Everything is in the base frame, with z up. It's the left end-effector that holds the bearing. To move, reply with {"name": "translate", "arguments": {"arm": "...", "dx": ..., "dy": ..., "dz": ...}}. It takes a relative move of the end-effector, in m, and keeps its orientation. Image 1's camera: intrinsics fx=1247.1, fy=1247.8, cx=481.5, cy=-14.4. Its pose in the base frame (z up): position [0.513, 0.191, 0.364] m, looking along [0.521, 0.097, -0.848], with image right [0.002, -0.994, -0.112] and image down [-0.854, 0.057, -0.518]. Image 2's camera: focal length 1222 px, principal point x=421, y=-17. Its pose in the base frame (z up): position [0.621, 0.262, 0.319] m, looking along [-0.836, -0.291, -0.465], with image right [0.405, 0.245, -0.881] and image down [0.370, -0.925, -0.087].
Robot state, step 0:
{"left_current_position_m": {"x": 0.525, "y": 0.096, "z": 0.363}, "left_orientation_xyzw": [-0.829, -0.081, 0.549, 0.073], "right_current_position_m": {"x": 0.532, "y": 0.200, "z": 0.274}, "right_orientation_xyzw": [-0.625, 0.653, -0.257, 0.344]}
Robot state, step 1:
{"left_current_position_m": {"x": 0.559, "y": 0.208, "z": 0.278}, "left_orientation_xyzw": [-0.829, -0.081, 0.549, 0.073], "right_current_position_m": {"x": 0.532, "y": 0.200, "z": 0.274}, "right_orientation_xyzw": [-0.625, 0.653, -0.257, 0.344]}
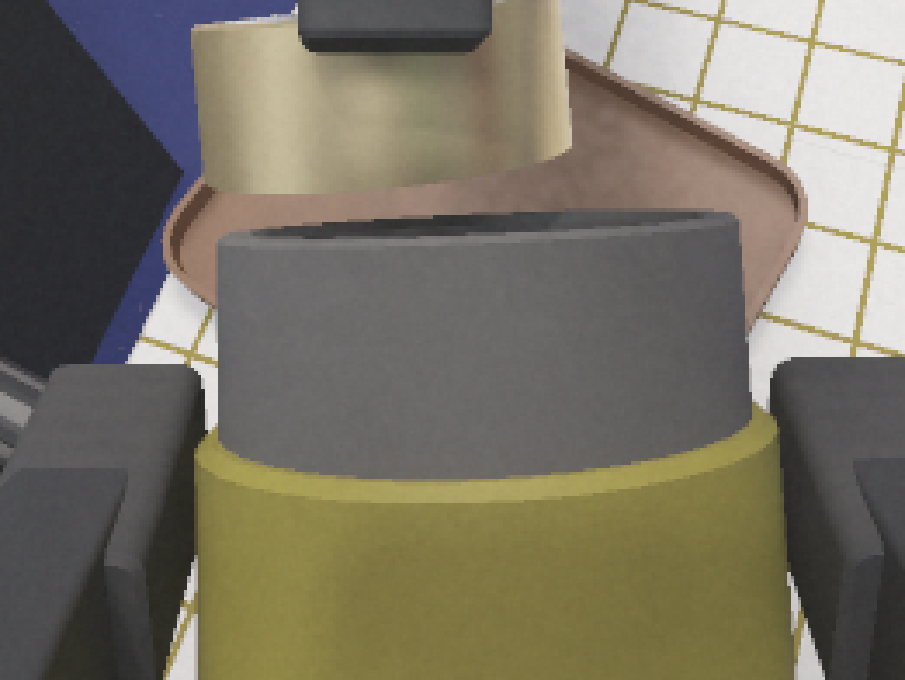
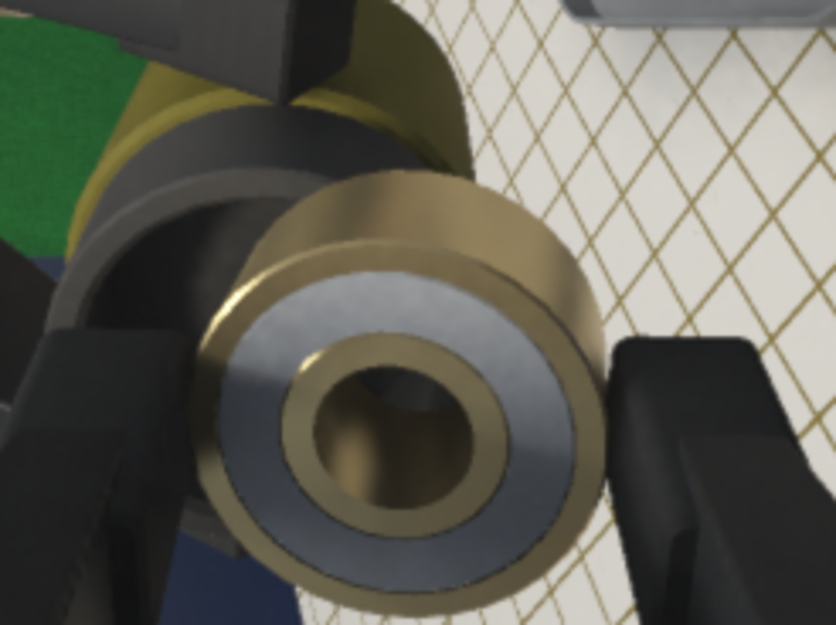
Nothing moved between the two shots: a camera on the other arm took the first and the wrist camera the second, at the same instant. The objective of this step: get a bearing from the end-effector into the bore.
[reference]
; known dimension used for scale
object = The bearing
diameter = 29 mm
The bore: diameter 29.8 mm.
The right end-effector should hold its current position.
{"name": "translate", "arguments": {"arm": "right", "dx": 0.000, "dy": 0.000, "dz": 0.000}}
